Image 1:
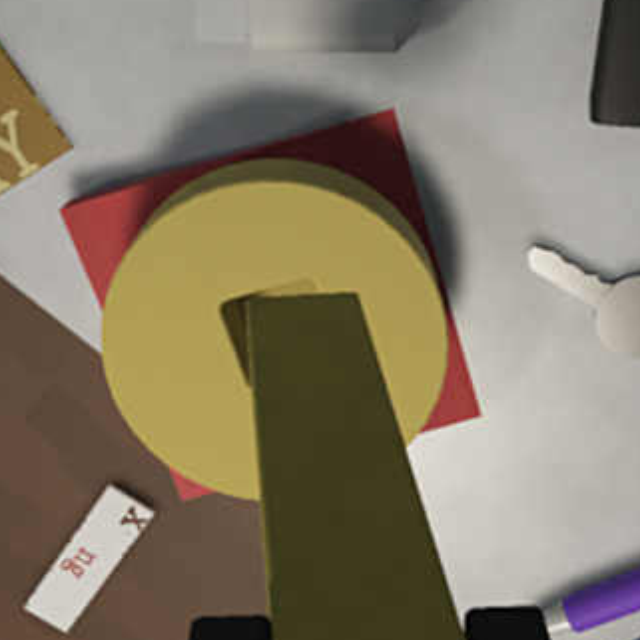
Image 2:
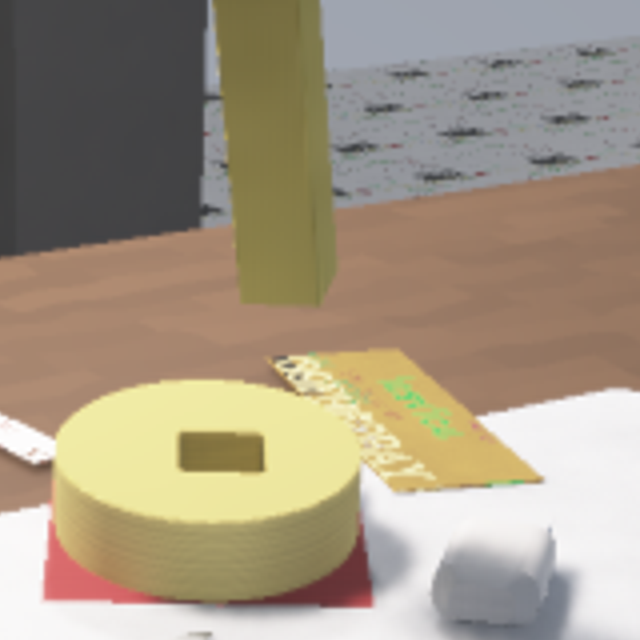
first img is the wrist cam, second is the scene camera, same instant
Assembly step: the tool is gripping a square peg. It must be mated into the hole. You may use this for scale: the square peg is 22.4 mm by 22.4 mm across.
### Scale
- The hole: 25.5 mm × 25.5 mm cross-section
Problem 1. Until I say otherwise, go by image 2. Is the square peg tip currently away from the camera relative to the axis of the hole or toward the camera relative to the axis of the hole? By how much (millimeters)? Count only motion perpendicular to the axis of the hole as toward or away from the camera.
toward, 12.6 mm
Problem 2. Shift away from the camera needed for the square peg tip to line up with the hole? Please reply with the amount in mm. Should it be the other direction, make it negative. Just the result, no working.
12.6
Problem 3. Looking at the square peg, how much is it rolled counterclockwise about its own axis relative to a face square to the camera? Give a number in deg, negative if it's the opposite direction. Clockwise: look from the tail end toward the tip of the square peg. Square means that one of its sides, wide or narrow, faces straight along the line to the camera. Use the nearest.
-15.9
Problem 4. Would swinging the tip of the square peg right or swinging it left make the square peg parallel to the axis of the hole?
left
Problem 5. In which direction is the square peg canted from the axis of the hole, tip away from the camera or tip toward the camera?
away
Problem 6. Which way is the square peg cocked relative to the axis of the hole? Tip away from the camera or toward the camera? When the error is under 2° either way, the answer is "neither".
away
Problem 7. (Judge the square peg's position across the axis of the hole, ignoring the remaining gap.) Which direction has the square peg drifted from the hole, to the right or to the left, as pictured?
It has drifted to the right.
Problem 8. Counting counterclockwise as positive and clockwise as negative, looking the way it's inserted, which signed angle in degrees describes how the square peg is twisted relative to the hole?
-16.2°
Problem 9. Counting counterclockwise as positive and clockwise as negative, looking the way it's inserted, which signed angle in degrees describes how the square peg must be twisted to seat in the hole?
16.2°
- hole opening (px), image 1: x=280, y=334
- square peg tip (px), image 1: x=304, y=345
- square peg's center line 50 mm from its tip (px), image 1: x=329, y=481
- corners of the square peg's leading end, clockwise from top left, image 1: x=245, y=297, x=358, y=291, x=359, y=390, x=251, y=397
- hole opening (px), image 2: x=222, y=451
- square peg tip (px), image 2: x=289, y=285
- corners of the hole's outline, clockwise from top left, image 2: x=178, y=430, x=264, y=431, x=267, y=472, x=178, y=471
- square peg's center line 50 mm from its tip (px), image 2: x=275, y=114
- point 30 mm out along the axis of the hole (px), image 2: x=225, y=357
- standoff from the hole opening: 58.1 mm
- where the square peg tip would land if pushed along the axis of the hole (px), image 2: x=279, y=473
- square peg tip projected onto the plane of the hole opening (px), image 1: x=310, y=262
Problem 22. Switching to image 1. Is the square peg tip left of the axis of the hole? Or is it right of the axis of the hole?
right
